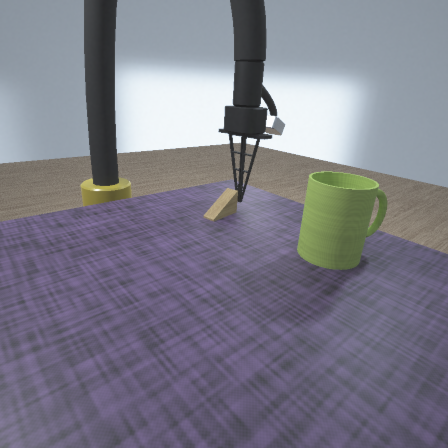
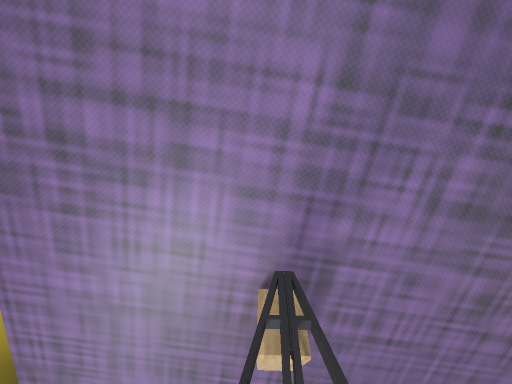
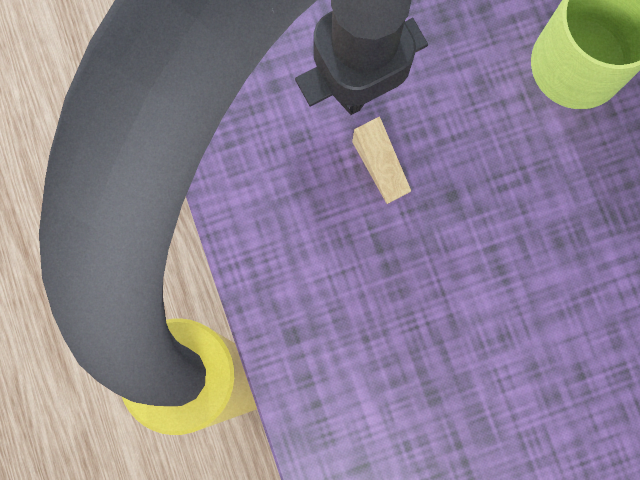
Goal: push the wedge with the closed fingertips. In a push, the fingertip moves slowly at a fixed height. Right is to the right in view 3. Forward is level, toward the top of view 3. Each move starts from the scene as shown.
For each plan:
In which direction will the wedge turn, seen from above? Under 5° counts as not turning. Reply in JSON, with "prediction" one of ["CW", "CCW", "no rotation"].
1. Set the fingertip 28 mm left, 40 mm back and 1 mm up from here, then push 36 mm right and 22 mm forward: {"prediction": "CW"}
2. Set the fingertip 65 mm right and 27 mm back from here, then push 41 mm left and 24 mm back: {"prediction": "CW"}
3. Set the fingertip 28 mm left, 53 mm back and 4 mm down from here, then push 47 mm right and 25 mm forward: {"prediction": "CW"}
